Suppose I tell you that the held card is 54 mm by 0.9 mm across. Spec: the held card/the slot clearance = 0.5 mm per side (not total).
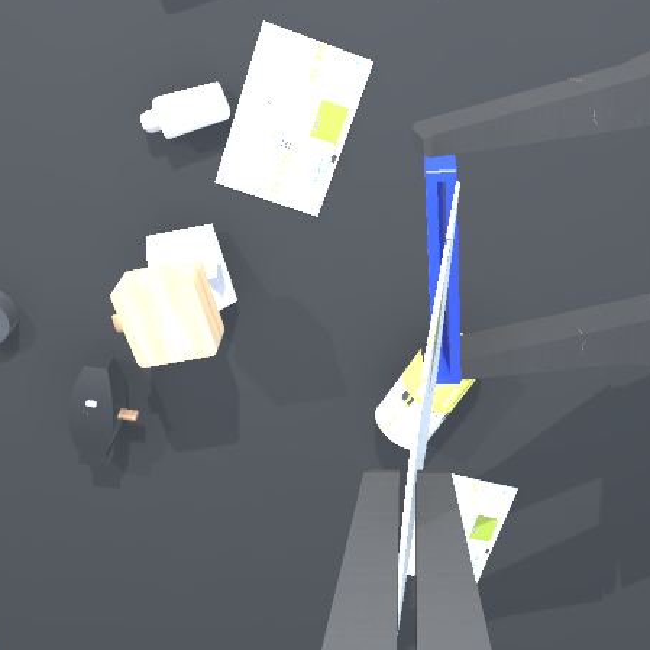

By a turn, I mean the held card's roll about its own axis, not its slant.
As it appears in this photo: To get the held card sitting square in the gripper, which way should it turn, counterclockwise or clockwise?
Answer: Counterclockwise
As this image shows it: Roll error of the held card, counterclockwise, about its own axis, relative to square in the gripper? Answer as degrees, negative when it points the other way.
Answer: -5
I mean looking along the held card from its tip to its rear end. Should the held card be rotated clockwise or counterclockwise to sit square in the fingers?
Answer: Clockwise
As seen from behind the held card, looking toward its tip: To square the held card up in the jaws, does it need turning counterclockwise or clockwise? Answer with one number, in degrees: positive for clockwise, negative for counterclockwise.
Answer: -5
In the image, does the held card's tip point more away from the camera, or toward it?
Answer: Away
